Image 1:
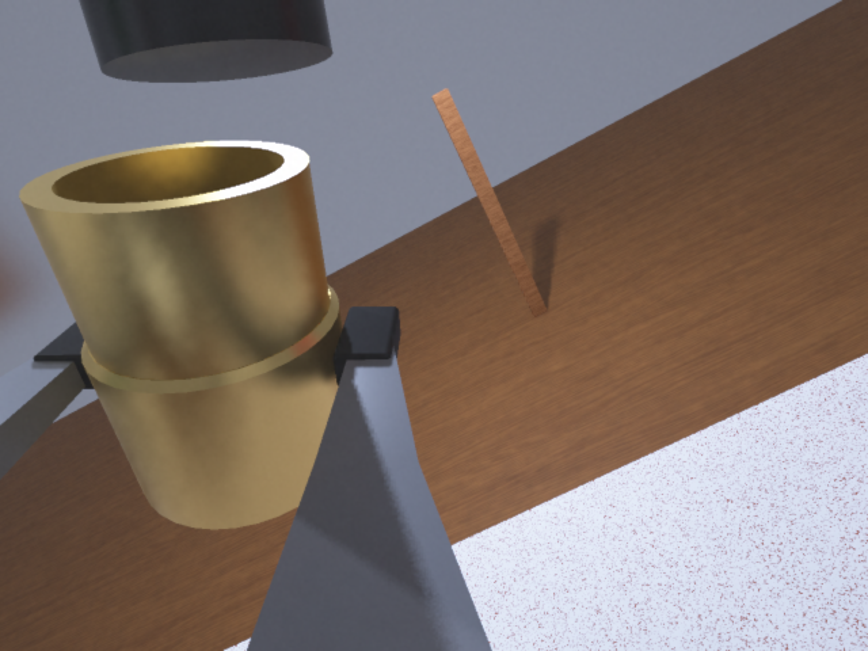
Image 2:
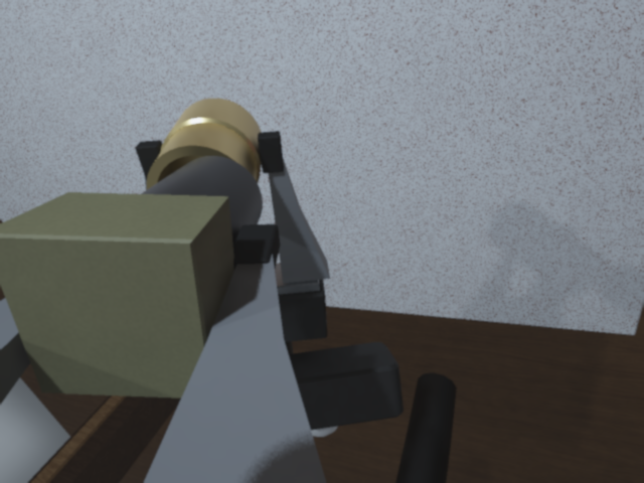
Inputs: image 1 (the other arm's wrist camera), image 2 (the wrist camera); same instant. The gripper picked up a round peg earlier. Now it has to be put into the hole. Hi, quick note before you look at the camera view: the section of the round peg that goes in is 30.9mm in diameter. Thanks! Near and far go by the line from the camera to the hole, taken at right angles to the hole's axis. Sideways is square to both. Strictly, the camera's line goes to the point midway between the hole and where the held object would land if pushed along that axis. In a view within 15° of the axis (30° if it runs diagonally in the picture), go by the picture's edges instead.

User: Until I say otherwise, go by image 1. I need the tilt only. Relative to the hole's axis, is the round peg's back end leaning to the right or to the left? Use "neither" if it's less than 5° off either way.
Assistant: neither

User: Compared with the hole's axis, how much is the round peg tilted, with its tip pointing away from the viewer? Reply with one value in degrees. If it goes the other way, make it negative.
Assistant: -13

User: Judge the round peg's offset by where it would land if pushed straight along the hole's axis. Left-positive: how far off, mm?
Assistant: -10 mm

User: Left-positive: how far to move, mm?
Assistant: 10 mm

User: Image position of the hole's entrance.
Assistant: (176, 169)

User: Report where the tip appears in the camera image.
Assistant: (224, 64)

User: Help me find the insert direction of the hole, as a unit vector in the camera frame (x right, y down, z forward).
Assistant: [0.03, 0.85, 0.52]

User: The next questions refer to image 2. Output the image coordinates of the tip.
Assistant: (217, 200)

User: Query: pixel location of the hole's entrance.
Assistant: (201, 195)

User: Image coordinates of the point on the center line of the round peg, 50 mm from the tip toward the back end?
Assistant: (155, 271)

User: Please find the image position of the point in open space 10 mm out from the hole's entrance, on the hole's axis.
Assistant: (196, 208)

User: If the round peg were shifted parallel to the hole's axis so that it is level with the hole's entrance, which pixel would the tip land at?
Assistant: (222, 183)

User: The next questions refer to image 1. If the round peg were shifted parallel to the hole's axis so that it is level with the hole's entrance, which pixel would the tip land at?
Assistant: (245, 161)
